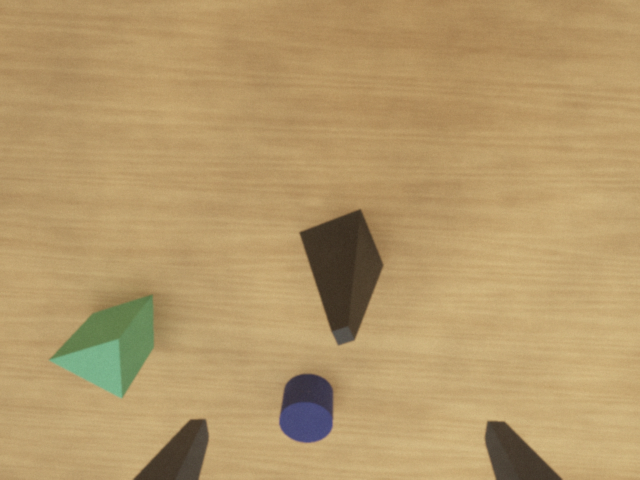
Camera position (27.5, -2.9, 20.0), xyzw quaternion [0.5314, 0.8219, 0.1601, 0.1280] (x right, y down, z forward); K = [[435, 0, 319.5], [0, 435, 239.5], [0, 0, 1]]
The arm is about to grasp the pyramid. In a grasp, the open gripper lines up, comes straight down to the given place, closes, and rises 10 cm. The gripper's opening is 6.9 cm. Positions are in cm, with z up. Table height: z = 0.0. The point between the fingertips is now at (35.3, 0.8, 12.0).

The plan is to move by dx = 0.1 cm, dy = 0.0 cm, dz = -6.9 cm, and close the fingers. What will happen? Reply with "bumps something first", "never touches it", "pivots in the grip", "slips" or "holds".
holds
